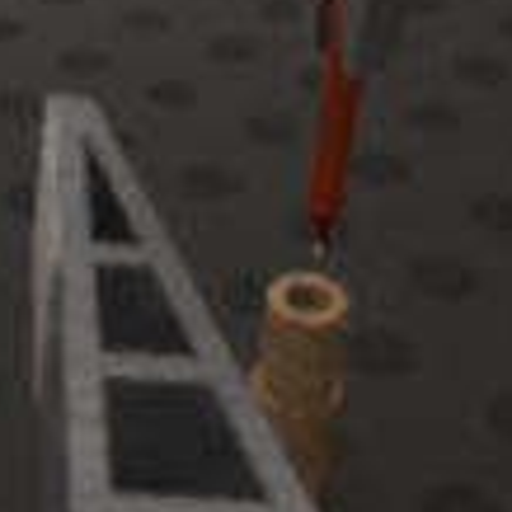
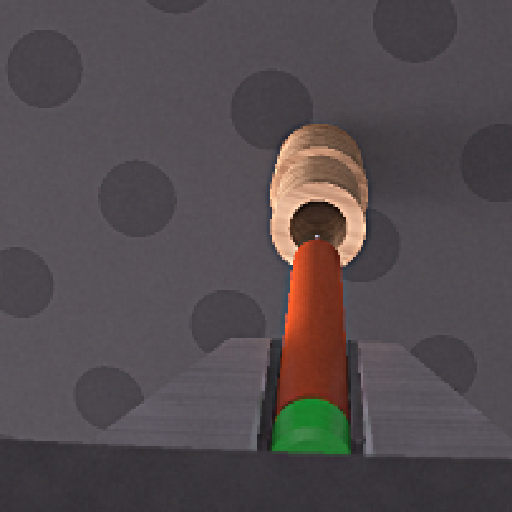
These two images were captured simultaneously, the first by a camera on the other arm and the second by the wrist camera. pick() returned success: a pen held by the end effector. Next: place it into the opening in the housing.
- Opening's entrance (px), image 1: x=308, y=298
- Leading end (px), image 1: x=319, y=255
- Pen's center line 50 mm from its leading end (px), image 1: x=341, y=85
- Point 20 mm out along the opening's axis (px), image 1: x=316, y=236
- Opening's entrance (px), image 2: x=318, y=228
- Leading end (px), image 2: x=317, y=238
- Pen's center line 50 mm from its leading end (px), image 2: x=314, y=334
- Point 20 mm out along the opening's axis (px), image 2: x=317, y=255
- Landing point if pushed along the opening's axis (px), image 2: x=318, y=220
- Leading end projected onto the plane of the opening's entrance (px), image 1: x=313, y=296

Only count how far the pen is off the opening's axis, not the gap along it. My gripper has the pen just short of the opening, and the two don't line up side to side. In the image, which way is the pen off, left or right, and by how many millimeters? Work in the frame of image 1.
Right, 1 mm

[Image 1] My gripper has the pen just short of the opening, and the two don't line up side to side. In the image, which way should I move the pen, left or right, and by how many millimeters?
Left, 1 mm

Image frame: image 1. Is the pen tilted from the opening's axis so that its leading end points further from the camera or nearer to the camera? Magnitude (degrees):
0 degrees

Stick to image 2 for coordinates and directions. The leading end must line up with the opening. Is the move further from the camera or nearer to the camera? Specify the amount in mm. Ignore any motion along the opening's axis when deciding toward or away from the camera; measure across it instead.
Further, 2 mm

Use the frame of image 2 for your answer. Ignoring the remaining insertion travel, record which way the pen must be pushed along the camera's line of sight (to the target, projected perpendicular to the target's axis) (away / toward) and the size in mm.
Away, 2 mm
